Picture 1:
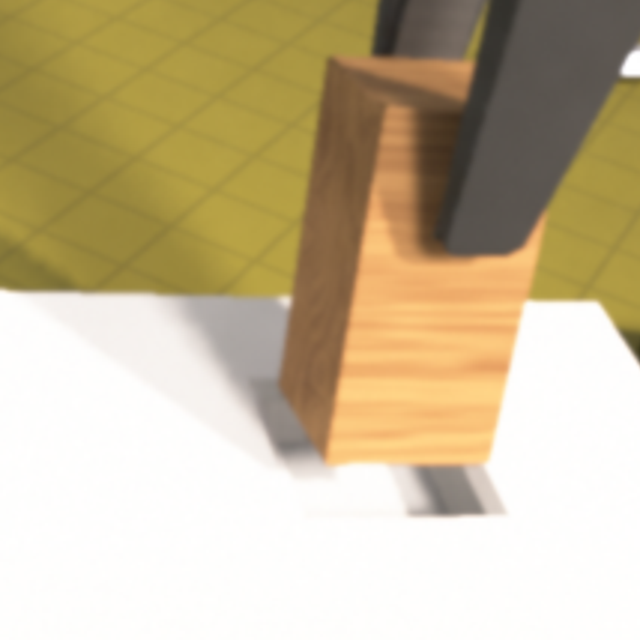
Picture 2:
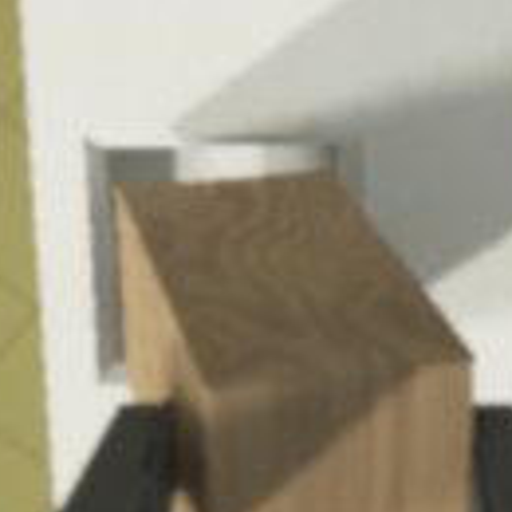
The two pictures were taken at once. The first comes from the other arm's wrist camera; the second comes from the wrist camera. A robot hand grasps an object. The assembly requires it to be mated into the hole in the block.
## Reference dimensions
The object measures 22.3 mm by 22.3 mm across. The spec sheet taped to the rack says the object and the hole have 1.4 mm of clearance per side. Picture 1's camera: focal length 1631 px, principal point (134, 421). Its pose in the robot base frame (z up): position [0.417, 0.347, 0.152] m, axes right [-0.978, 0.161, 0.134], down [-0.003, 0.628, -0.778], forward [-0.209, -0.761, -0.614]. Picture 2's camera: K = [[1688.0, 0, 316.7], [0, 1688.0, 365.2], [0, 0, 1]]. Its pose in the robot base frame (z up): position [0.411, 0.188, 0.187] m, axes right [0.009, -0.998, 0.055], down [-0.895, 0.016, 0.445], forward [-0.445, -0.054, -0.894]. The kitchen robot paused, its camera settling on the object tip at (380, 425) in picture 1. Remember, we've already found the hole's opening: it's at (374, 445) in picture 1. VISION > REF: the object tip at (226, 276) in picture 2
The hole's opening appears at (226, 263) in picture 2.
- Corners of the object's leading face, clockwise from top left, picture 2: (120, 189), (325, 171), (324, 356), (130, 378)
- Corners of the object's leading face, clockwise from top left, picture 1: (281, 389), (427, 389), (486, 464), (327, 466)
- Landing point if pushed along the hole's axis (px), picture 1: (374, 445)
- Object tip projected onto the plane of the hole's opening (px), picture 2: (226, 263)

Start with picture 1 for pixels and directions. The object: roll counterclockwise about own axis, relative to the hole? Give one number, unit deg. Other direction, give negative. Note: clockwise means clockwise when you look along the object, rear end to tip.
1
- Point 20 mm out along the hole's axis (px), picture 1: (409, 323)

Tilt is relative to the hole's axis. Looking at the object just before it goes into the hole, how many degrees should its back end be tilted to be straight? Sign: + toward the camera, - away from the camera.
+10°

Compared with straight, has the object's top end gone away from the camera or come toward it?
Away
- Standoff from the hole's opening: 3 mm
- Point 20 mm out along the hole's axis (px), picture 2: (228, 344)
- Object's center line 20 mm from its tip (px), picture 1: (405, 286)
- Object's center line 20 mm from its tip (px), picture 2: (269, 356)

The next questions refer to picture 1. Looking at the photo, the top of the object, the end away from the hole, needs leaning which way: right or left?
right
